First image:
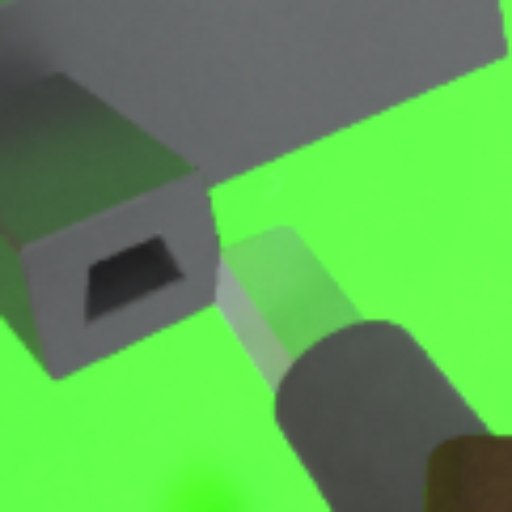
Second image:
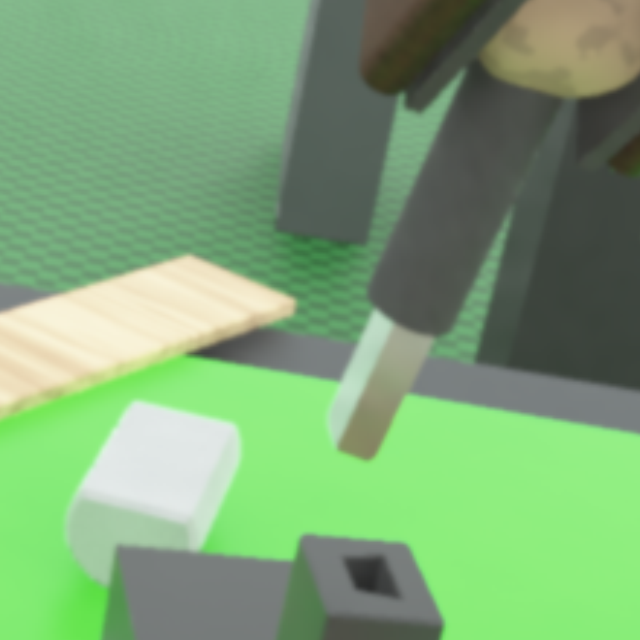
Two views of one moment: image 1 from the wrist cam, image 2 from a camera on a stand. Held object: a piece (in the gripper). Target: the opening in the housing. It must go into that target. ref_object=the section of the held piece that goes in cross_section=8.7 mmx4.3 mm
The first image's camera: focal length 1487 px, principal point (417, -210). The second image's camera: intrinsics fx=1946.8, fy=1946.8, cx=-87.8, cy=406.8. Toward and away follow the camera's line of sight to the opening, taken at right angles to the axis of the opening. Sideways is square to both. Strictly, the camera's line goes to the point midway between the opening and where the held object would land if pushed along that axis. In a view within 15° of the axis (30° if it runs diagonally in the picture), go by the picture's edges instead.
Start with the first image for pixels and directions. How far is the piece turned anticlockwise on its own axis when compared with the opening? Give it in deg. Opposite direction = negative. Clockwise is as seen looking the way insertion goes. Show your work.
Across its leading end, its midline runs from (215, 269) to (291, 238)
Matched to the opening, that would run from (215, 269) to (291, 238)
So it's rolled about 0°
Answer: 0
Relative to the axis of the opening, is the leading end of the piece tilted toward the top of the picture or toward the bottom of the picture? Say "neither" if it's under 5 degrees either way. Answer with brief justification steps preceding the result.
Leading end at (253, 253)
20 mm back along its center line: (361, 401)
If it were straight, that would be at (379, 350)
The difference has a component of 50.3 px toward the bottom of the picture
At about 14.72 px/mm, that's 50.3 / 14.72 = 3.4 mm
Its rear end leans asin(3.4 / 20) = 10° that way, so its leading end points toward the top of the picture
Answer: up
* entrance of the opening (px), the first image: (131, 275)
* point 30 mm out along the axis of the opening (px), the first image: (290, 426)
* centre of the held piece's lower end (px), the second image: (346, 442)
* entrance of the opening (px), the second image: (370, 574)
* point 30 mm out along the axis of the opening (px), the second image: (430, 325)
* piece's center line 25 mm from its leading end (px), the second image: (437, 246)
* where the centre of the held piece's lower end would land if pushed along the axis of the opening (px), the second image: (324, 540)
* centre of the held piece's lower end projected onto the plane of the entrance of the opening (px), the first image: (191, 205)
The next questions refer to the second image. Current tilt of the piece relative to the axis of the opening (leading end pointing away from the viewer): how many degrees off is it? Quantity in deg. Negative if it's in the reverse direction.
2
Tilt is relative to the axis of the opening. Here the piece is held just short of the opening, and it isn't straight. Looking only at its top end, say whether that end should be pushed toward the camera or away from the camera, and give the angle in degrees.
Away from the camera, 2°
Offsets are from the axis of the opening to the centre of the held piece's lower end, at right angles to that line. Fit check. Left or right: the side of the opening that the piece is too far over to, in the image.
Left
